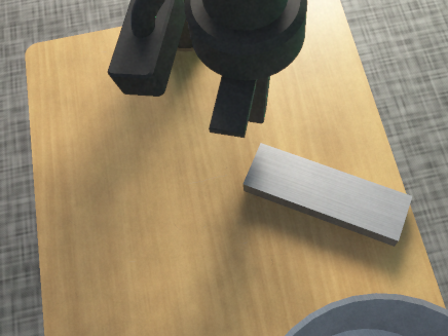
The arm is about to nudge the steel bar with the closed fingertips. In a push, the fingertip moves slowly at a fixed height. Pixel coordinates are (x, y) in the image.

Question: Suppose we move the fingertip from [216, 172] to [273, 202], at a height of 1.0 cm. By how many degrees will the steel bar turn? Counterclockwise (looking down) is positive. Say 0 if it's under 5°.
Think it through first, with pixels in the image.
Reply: In the image, it goes mostly right.
The center of mass is at [326, 193].
The push's line passes below the center of mass.
Pushing right, below the center of mass, turns it counterclockwise.
Answer: 13
